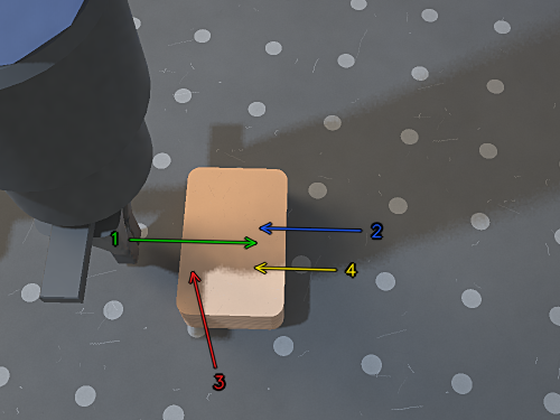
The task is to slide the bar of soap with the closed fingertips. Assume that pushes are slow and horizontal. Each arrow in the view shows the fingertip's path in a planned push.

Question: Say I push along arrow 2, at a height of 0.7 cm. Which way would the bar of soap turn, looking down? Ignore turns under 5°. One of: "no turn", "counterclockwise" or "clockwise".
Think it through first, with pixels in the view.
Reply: The push goes from (360, 230) to (261, 228).
In the view, it goes mostly left.
The center of mass is at (235, 247).
The push's line passes above the center of mass.
Pushing left, above the center of mass, turns it counterclockwise.
Answer: counterclockwise
